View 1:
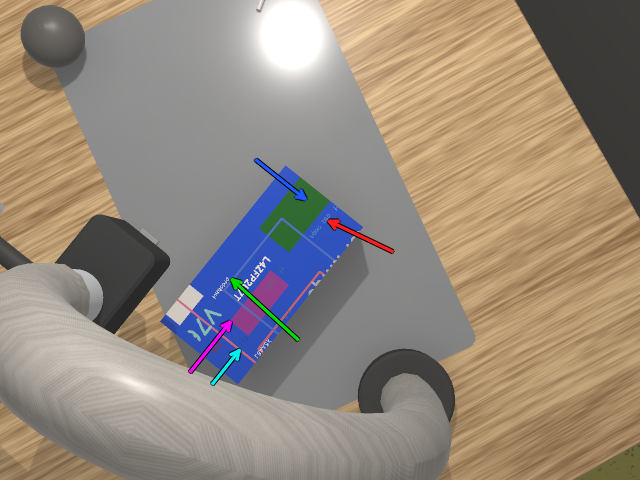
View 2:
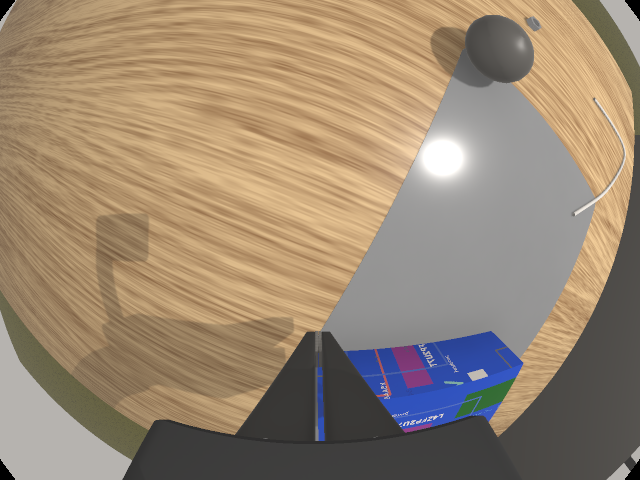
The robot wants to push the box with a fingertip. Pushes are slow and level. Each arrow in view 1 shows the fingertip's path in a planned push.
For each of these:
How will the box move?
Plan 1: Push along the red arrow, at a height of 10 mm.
It slides, and turns counterclockwise by about 15° (seen from above).
